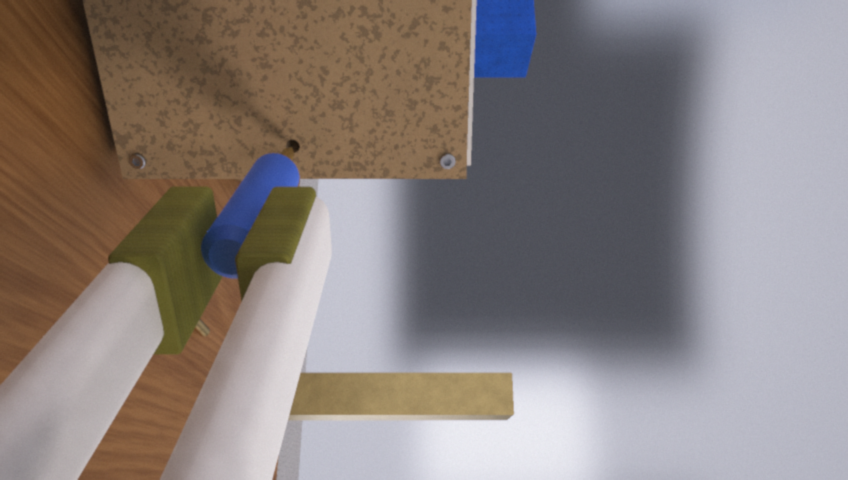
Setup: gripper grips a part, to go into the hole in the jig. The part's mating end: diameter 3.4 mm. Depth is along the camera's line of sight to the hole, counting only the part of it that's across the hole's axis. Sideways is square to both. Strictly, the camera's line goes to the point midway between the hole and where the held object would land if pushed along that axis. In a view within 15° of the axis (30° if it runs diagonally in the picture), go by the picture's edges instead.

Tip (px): (291, 147)
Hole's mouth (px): (292, 146)
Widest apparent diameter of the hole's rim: 14 px
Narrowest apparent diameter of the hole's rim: 13 px
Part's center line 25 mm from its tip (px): (272, 181)
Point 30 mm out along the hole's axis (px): (269, 186)
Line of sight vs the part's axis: 21.7°
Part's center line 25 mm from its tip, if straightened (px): (272, 181)
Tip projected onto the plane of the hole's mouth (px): (292, 145)
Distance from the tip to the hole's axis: 0.1 mm
